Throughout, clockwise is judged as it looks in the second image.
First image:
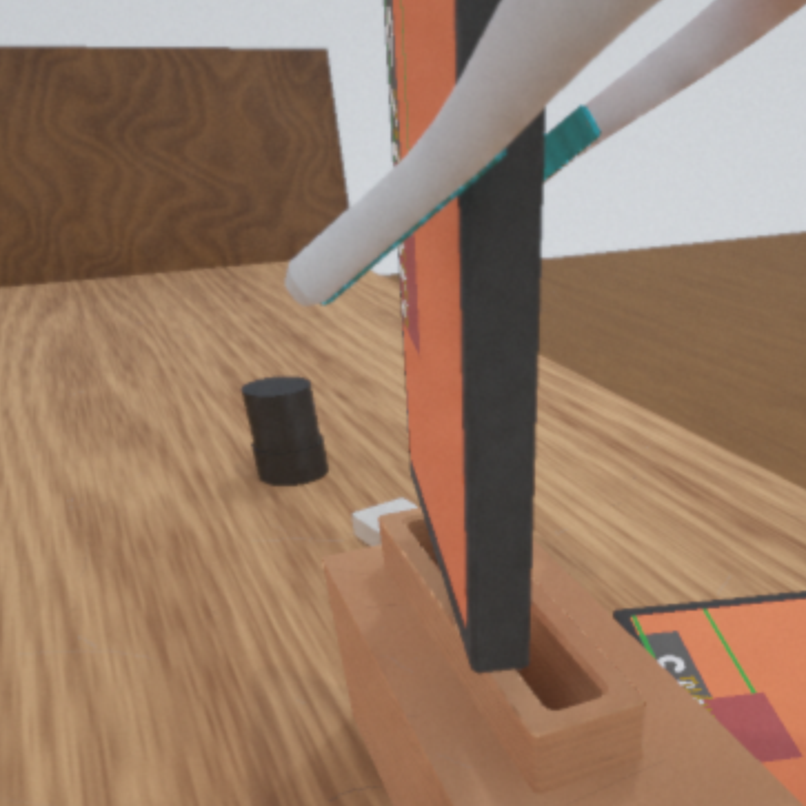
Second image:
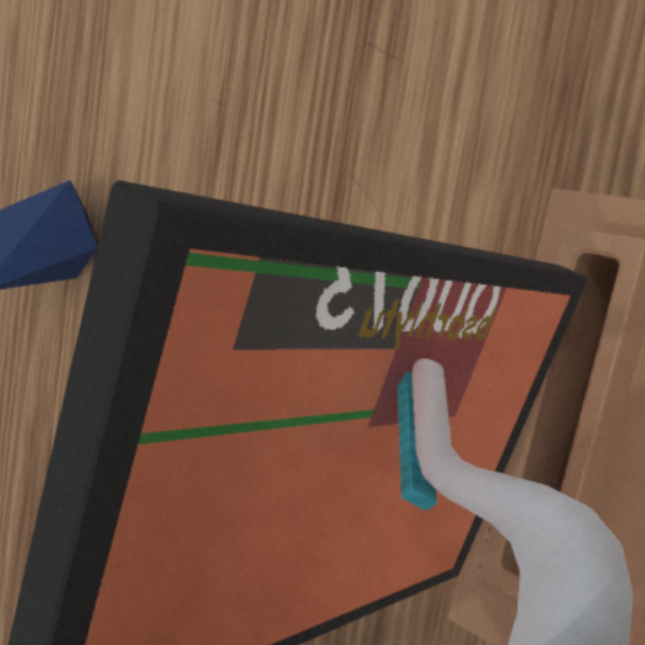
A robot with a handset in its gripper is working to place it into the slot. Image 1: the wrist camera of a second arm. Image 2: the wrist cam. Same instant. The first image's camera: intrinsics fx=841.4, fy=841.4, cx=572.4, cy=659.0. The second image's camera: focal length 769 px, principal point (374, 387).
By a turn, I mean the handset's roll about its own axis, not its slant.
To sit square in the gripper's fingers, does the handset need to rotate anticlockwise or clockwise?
clockwise
